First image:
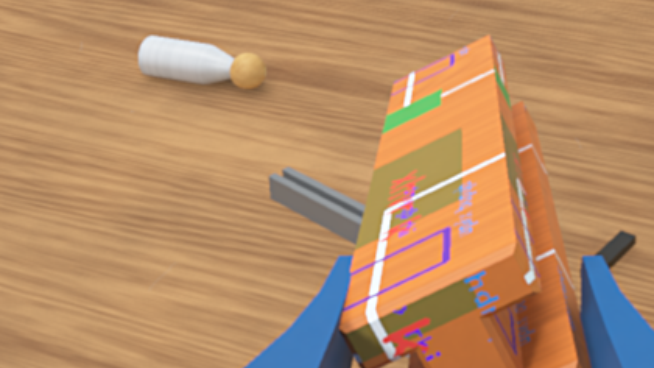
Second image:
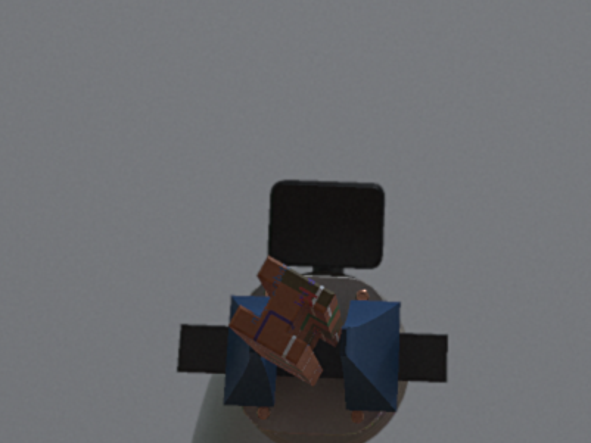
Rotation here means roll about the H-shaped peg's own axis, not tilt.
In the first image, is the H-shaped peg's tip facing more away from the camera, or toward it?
away
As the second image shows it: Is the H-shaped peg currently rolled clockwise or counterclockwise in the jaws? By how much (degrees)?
clockwise, 27°
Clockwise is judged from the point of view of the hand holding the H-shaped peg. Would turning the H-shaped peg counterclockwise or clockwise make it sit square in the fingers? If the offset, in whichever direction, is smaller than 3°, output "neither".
clockwise
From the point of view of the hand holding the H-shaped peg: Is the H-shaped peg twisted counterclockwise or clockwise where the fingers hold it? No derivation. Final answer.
counterclockwise
